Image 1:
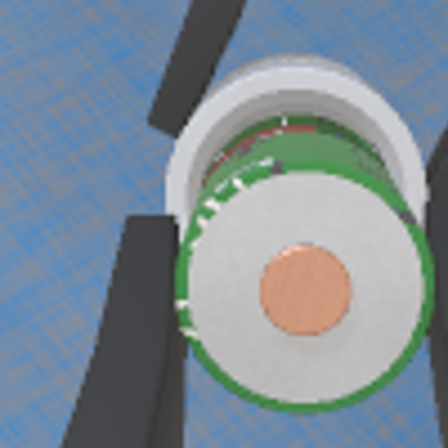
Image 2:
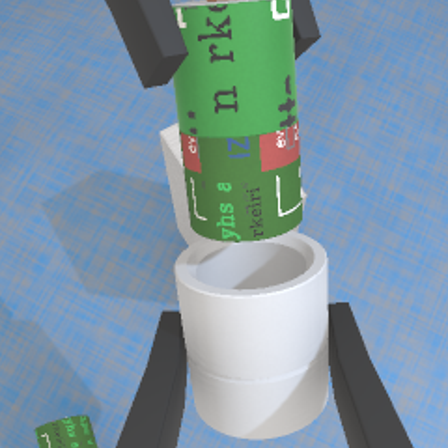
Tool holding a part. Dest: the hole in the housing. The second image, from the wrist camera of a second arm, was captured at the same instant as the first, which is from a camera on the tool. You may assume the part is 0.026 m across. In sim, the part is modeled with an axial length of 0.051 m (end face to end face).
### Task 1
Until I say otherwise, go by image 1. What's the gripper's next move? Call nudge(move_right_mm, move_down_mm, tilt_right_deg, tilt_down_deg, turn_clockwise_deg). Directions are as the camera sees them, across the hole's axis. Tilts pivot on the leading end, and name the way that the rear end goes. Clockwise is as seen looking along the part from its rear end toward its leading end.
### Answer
nudge(0.0, -0.3, 0, 0, 0)
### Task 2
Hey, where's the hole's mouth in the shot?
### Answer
(296,199)
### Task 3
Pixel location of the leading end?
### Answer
(297,211)
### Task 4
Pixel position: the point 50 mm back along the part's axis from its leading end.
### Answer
(305,289)
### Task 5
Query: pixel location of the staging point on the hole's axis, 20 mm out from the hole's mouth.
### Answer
(298,221)
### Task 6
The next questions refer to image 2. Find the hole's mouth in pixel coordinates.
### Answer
(250,258)
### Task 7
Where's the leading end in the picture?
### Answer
(246,219)
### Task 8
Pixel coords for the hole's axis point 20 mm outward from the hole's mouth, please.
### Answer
(243,178)
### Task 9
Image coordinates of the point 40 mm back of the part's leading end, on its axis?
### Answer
(231,46)
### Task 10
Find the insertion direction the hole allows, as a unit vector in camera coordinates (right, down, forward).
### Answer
[0.08, 0.87, 0.49]
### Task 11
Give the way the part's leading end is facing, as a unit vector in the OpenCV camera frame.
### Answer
[0.08, 0.87, 0.49]
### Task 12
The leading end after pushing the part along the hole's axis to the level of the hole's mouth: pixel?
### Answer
(249,257)
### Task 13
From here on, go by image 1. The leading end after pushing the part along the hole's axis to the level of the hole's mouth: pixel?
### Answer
(296,200)
